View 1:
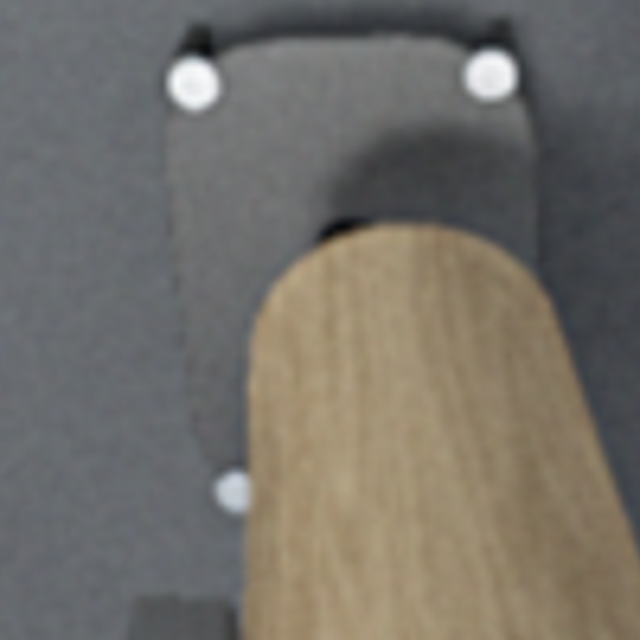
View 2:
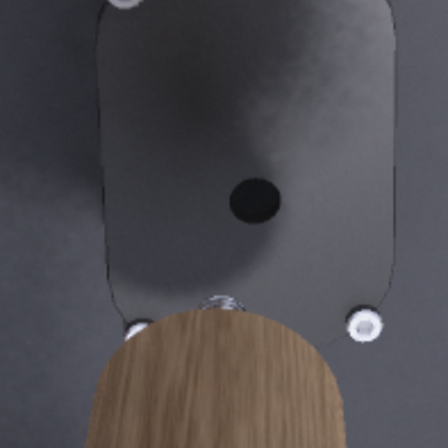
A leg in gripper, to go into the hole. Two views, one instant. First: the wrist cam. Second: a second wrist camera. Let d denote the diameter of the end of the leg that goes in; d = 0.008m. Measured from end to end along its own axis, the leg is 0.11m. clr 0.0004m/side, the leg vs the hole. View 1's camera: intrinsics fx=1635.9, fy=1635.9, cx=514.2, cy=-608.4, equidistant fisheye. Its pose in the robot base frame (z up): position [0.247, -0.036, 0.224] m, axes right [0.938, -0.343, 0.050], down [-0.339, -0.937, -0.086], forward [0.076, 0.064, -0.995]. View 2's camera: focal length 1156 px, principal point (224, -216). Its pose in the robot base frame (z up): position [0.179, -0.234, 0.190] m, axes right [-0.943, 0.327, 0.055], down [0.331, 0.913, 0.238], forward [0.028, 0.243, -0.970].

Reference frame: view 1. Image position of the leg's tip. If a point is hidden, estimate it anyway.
(396, 284)
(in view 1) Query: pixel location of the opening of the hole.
(348, 246)
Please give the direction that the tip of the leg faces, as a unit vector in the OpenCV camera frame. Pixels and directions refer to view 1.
[-0.13, 0.09, 0.99]
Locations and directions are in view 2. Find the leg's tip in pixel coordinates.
(221, 316)
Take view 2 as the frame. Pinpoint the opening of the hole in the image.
(255, 201)
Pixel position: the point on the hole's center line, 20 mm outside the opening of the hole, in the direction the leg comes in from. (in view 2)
(265, 279)
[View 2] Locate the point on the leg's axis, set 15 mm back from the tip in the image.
(218, 391)
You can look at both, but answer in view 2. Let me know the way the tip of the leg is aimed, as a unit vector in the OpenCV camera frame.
[0.02, -0.24, 0.97]
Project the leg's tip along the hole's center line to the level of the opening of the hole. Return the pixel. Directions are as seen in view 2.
(214, 227)
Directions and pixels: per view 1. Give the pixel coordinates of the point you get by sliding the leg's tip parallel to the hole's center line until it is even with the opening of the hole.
(399, 214)
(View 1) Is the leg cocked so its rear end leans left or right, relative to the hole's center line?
right
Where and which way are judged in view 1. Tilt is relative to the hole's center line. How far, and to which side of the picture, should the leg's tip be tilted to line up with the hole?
4° to the right
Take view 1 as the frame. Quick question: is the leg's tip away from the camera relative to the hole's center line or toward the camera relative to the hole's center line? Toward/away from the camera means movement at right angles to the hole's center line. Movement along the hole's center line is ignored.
toward
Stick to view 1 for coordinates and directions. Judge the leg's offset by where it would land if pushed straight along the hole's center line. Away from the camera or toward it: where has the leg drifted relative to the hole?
Toward it
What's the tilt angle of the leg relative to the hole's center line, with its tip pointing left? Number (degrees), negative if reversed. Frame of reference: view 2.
-4
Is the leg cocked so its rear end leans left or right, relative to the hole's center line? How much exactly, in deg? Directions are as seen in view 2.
4 degrees left
